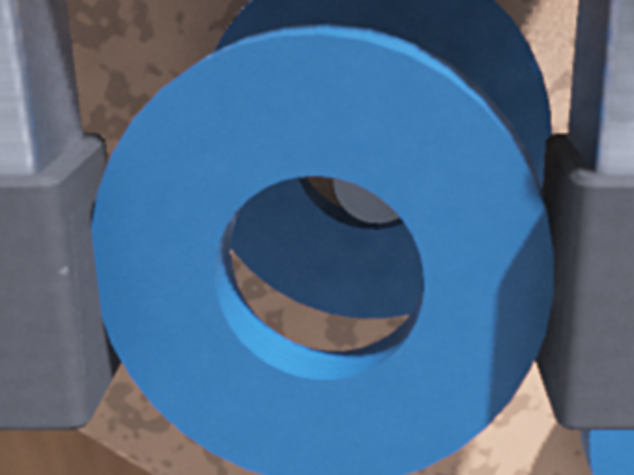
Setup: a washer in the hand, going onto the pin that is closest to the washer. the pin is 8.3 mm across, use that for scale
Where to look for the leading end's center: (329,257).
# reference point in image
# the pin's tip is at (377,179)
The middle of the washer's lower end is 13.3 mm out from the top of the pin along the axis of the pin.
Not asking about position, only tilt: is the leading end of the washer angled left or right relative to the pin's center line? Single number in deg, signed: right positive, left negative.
7
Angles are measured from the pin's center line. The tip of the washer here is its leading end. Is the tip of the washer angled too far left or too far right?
Too far right
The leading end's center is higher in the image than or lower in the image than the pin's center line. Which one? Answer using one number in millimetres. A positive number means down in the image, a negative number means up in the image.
3.2
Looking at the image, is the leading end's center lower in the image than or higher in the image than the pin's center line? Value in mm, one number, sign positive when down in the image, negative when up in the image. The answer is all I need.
3.2
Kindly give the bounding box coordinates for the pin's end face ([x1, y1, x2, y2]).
[333, 133, 422, 222]
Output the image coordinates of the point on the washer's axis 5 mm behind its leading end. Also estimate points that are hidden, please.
(321,276)
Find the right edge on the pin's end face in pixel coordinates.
(422,178)
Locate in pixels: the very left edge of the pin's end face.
(333,179)
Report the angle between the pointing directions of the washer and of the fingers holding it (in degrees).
91
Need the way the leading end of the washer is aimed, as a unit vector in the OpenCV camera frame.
[0.10, -0.47, 0.88]
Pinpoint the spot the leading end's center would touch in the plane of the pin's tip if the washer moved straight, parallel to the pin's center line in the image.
(329,214)
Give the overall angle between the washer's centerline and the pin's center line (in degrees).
7
